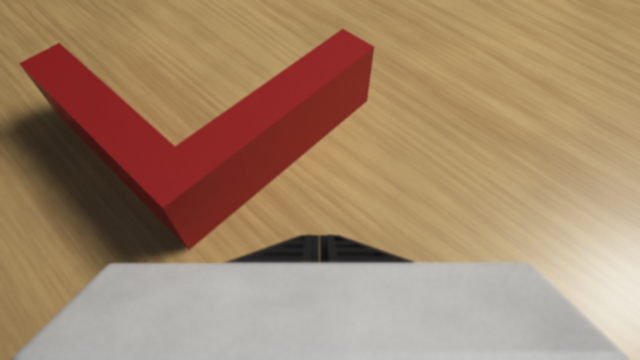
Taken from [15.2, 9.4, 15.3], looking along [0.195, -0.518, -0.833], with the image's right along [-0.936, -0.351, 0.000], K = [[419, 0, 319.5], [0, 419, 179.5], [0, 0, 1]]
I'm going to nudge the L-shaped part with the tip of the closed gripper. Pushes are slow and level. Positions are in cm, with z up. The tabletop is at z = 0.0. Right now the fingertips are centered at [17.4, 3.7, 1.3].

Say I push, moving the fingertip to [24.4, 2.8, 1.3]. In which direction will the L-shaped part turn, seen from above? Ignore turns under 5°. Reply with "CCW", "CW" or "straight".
CW

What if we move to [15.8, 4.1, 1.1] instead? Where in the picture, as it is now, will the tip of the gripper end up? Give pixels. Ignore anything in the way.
[358, 281]

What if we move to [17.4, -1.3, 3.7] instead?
[366, 110]

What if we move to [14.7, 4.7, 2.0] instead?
[388, 299]

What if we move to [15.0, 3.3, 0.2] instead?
[384, 277]

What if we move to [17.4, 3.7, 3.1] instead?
[319, 232]
